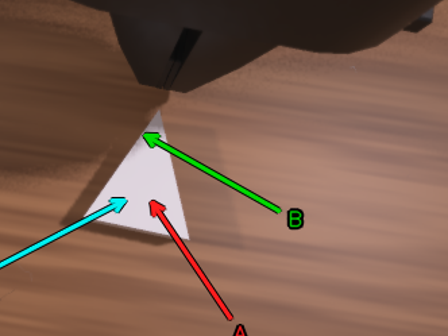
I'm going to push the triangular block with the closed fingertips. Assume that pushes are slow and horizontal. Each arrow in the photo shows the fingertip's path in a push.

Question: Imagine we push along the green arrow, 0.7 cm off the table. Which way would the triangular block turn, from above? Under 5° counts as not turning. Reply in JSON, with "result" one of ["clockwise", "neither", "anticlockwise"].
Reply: {"result": "anticlockwise"}
